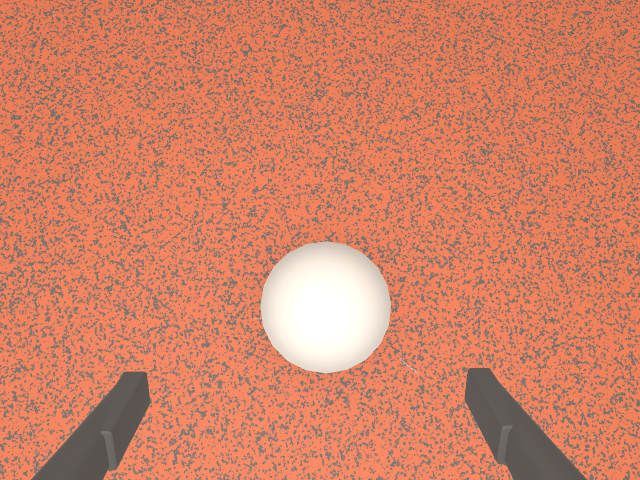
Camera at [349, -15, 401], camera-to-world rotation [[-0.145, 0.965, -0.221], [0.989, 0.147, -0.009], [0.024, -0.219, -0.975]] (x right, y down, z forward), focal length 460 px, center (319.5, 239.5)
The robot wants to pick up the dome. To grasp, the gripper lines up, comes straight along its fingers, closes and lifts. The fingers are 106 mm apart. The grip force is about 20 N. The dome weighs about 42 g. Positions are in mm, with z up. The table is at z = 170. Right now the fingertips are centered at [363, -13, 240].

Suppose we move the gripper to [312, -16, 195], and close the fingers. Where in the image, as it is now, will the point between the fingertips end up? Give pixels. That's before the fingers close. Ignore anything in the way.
[319, 261]

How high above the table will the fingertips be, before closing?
25 mm

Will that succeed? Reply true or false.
false

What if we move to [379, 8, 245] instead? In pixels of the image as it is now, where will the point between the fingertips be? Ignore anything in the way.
[367, 451]

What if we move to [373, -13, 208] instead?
[304, 407]
